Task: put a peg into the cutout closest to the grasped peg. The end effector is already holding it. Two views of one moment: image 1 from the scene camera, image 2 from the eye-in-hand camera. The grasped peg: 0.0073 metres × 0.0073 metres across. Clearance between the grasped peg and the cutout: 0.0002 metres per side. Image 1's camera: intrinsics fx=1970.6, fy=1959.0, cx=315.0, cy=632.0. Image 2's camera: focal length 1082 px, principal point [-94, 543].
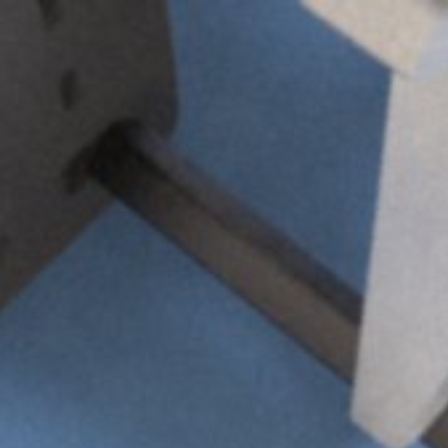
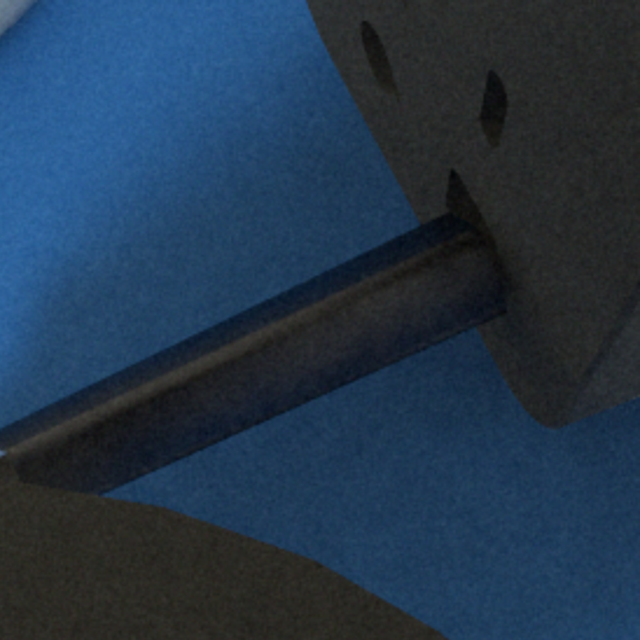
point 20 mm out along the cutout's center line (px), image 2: [219, 341]
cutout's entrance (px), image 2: [470, 225]
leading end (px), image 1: [112, 146]
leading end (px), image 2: [476, 262]
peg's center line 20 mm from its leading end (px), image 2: [221, 380]
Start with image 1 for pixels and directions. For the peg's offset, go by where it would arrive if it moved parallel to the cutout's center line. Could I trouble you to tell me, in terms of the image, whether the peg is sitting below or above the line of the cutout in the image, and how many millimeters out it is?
Above, 3.5 mm
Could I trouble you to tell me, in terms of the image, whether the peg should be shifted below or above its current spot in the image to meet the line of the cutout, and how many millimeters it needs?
Below, 3.5 mm
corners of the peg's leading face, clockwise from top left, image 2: [444, 208], [482, 230], [509, 318], [471, 291]
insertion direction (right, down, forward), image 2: [0.87, -0.39, -0.30]
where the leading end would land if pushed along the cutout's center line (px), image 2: [492, 255]
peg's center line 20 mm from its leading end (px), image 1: [238, 247]
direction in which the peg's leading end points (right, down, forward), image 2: [0.87, -0.40, -0.29]
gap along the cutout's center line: 1.1 mm
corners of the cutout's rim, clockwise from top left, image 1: [59, 169], [105, 126], [112, 158], [67, 201]
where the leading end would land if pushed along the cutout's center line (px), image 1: [104, 140]
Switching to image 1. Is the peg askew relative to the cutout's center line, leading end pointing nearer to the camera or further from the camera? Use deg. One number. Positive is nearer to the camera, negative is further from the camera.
0
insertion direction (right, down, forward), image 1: [-0.74, -0.65, 0.18]
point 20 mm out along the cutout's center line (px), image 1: [210, 267]
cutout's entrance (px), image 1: [86, 164]
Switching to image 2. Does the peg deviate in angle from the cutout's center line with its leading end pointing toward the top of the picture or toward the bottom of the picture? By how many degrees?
up, 1 deg
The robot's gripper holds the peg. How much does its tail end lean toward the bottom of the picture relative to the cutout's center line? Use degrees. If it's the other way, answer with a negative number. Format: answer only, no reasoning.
+1
